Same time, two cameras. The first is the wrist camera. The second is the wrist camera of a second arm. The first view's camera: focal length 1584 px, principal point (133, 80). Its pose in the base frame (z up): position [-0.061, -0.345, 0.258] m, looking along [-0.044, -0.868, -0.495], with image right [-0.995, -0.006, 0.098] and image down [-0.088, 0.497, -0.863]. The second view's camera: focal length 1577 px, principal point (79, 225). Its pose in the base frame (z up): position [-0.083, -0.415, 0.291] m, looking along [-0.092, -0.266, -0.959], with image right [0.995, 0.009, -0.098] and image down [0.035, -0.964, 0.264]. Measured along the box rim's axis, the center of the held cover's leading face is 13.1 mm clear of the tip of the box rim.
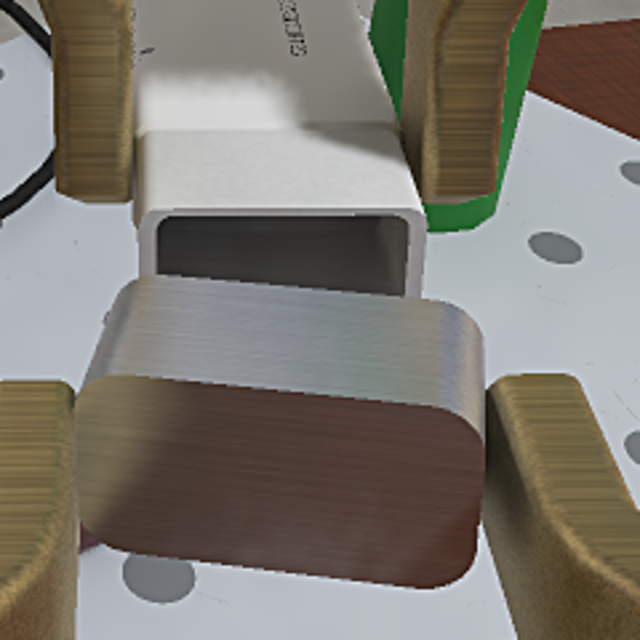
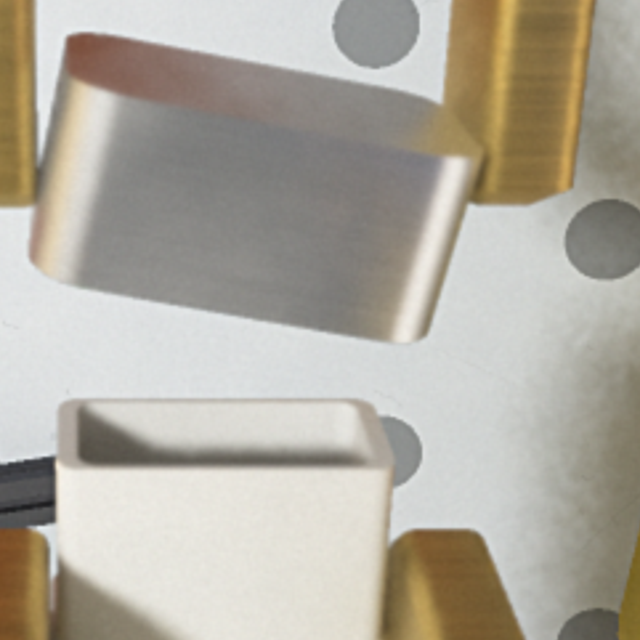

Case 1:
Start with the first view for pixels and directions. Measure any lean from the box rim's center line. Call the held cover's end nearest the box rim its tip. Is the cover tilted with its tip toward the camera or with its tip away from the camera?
It's tilted 2° with its tip away from the camera.

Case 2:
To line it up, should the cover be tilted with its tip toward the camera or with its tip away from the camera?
Tilt it 2° with its tip toward the camera.

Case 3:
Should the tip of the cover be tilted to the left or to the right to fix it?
The tip should be tilted to the left.

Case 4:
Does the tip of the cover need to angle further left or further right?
Further left

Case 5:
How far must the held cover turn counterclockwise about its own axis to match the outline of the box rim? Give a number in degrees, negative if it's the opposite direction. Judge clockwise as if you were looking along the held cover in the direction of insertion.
-1

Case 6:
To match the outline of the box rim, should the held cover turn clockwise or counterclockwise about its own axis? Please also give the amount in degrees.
1° clockwise

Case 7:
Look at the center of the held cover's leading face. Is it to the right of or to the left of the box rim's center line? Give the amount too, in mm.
0.5 mm left

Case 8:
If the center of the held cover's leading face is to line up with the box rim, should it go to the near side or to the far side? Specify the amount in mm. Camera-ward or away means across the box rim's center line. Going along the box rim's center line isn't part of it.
2.8 mm to the near side
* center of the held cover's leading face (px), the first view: (293, 371)
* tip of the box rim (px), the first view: (281, 266)
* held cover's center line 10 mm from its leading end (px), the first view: (280, 441)
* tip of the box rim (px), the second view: (221, 432)
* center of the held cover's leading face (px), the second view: (223, 272)
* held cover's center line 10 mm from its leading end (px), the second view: (252, 157)
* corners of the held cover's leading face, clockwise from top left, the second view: (30, 199), (393, 265), (438, 354), (25, 280)
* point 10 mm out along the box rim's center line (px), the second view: (224, 321)
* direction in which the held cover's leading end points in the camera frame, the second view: [-0.20, 0.92, 0.35]
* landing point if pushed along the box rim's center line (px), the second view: (218, 416)
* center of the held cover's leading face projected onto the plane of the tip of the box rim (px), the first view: (280, 292)
